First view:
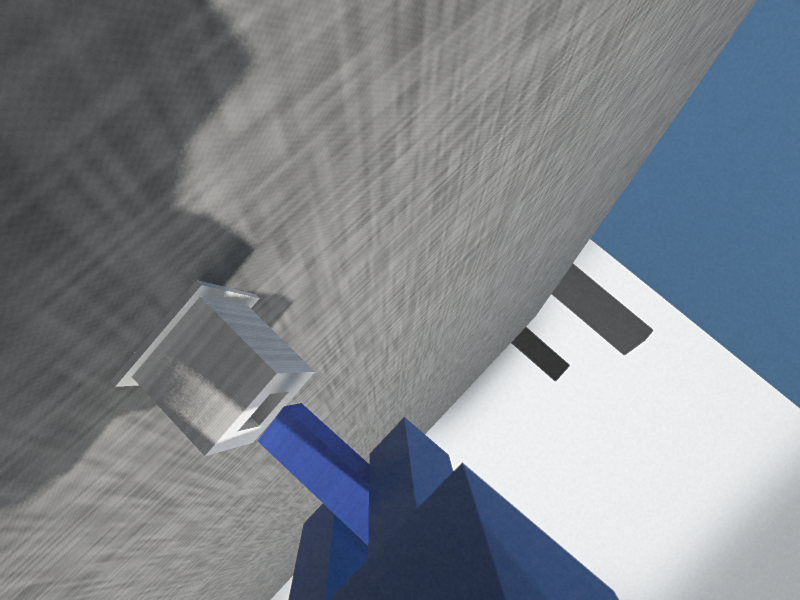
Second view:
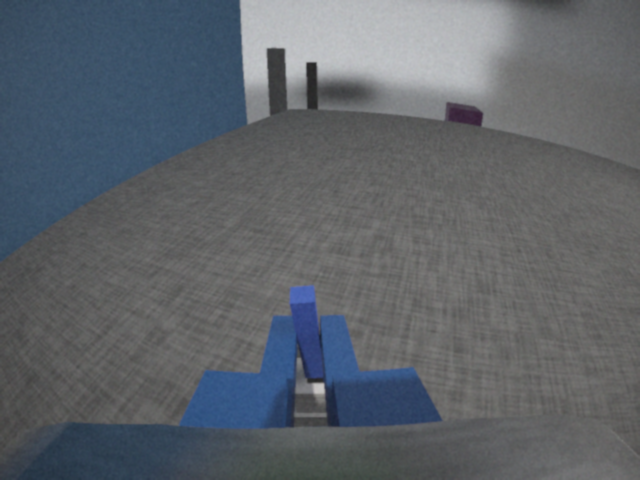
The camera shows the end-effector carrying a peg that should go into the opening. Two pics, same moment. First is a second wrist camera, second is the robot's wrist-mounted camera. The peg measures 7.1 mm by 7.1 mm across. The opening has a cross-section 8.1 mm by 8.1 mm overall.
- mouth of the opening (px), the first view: (263,410)
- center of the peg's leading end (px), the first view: (279,421)
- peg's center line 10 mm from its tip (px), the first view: (324,462)
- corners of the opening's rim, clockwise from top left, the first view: (269,393), (289,391), (258,426), (236,431)
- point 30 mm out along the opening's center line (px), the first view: (396,547)
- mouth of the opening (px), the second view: (315,375)
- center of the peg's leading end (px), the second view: (314,370)
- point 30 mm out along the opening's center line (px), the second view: (313,325)
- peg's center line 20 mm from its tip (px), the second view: (309,339)
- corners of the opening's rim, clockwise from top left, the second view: (305,366), (326,366), (326,383), (305,383)
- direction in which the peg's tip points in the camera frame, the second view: [0.07, 0.83, 0.55]
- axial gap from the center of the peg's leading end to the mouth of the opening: 3.1 mm
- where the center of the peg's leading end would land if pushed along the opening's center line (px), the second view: (314,374)
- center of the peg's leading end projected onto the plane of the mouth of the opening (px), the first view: (267,408)

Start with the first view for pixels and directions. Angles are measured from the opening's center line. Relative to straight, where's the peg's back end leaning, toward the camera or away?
It's leaning toward the camera.

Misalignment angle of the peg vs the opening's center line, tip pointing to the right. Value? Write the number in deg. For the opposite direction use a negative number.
-3

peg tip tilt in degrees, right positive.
-3
